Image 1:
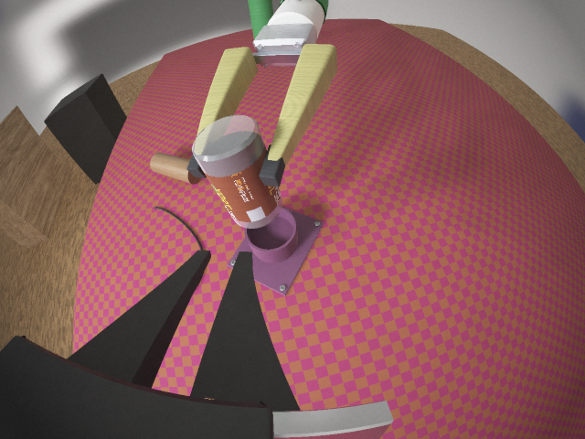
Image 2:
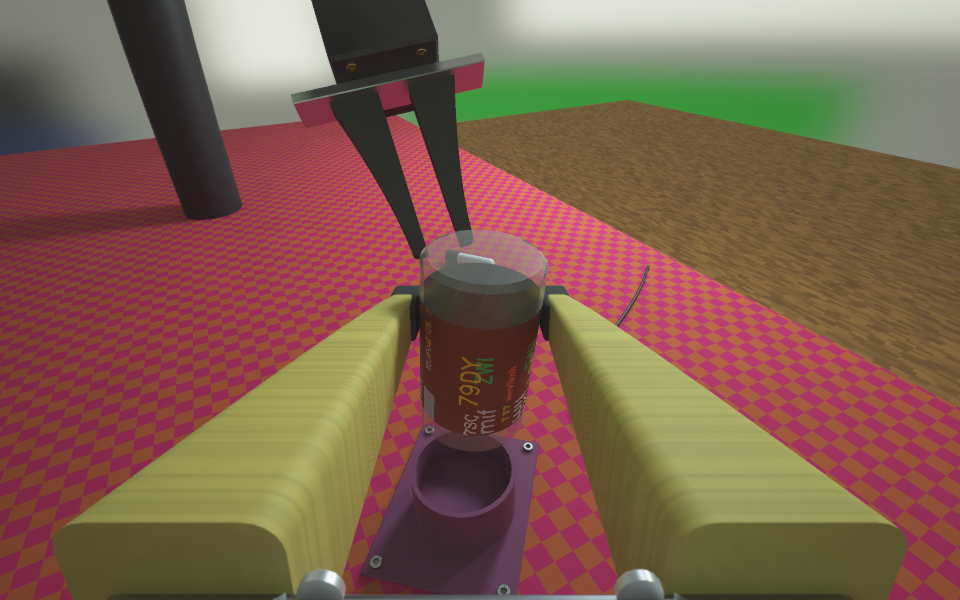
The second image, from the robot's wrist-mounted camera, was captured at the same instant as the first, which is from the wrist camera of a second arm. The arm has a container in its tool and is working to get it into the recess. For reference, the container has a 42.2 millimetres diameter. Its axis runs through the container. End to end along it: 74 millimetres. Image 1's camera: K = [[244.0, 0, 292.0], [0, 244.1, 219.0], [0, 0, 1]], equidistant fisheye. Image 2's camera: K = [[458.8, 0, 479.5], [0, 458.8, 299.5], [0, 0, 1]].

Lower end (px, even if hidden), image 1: [257, 207]
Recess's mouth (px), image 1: [269, 227]
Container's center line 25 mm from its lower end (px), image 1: [247, 186]
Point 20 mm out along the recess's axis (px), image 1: [266, 215]
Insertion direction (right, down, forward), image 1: [0.09, 0.52, 0.85]
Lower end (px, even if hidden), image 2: [471, 412]
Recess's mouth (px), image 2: [463, 467]
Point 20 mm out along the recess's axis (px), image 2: [461, 437]
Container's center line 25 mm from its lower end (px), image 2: [475, 367]
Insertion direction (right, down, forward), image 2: [0.02, 0.84, 0.54]
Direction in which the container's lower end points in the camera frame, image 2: [-0.07, 0.84, 0.55]
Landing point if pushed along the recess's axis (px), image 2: [473, 465]
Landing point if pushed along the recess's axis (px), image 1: [264, 228]
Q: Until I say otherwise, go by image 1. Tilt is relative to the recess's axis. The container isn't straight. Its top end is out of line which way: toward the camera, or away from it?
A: away
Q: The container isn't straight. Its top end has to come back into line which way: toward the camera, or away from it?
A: toward
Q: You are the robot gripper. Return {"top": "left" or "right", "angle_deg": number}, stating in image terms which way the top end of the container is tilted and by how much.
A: {"top": "left", "angle_deg": 4}
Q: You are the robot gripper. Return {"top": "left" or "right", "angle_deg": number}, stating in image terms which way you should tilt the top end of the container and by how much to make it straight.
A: {"top": "right", "angle_deg": 4}
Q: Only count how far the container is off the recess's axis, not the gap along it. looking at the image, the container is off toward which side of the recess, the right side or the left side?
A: the left side
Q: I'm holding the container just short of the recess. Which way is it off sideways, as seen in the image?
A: Left.
